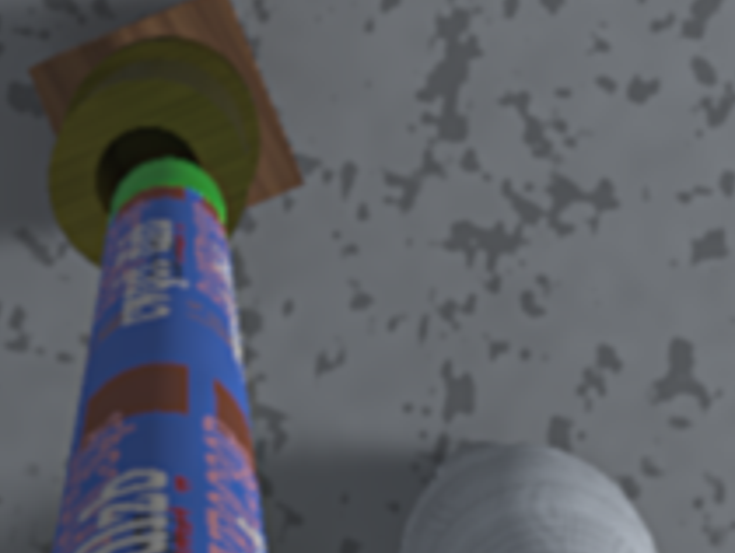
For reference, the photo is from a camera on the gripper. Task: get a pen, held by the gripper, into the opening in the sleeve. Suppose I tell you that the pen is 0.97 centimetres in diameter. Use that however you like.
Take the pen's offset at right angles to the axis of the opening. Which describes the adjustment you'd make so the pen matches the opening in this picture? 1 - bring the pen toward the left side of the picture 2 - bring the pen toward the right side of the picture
1

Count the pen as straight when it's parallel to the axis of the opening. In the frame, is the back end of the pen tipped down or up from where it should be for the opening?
down

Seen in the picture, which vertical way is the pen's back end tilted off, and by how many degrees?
Down, 3.6°

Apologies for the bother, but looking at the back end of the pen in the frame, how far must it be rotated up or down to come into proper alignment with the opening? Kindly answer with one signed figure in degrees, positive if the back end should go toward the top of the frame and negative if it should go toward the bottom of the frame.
+3.6°
